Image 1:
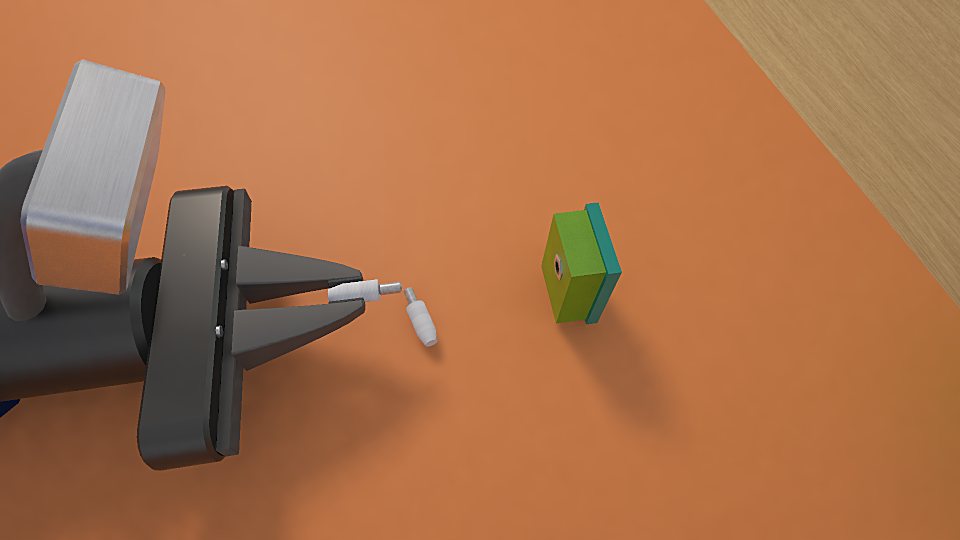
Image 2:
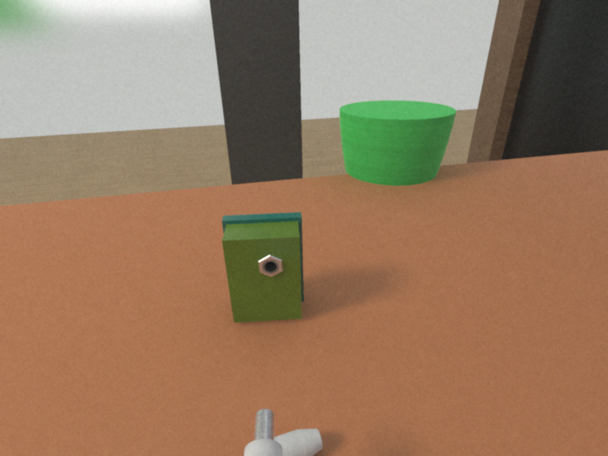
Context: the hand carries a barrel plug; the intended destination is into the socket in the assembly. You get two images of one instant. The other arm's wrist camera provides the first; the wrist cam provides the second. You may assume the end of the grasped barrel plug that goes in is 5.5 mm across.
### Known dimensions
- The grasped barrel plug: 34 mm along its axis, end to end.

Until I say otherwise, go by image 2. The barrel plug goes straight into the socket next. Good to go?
Yes. It's lined up and straight, so push it straight in.
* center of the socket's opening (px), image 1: [557, 267]
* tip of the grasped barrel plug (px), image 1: [401, 286]
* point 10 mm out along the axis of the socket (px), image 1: [537, 269]
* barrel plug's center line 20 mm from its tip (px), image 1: [359, 292]
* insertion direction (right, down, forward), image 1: [0.99, -0.13, 0.11]
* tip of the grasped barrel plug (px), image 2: [265, 412]
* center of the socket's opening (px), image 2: [270, 266]
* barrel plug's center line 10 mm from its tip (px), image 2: [263, 446]
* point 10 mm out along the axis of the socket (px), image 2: [270, 278]
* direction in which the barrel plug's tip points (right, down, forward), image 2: [-0.06, -0.46, 0.88]
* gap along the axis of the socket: 76.9 mm
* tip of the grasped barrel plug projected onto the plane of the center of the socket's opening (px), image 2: [270, 266]
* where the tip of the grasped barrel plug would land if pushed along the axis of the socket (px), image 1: [557, 266]
